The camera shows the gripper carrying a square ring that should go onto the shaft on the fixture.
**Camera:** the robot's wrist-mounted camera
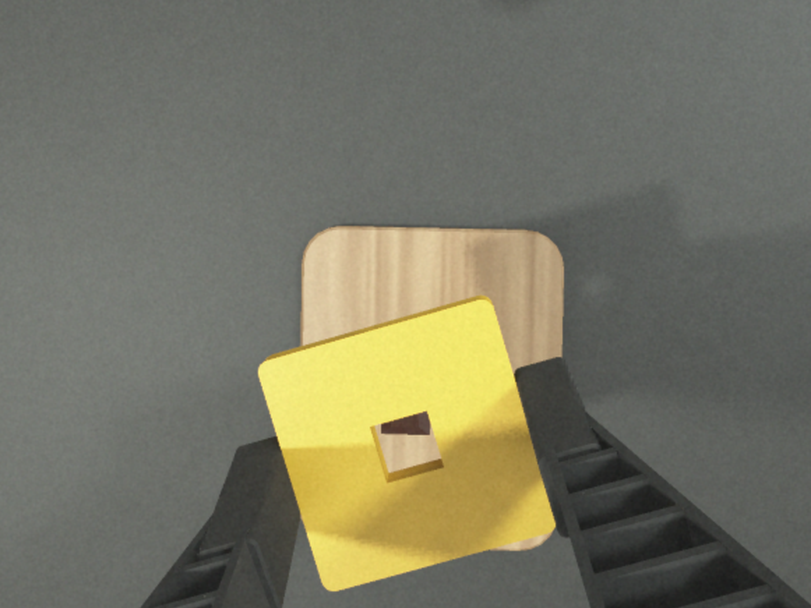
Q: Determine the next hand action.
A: Turn the square ring 17 deg clockwise, as seen from its rear end. Shift the square ring 1 mm left and 3 mm closer to the camera. Then slide it straight on.
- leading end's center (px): [408, 437]
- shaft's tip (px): [405, 413]
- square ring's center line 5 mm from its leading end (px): [407, 445]
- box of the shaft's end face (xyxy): [391, 399, 419, 427]
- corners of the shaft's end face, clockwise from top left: [391, 399], [419, 400], [418, 427], [391, 426]
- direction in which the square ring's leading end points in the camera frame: [0.04, -0.05, 1.00]
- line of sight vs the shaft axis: 15 deg
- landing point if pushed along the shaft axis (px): [409, 428]
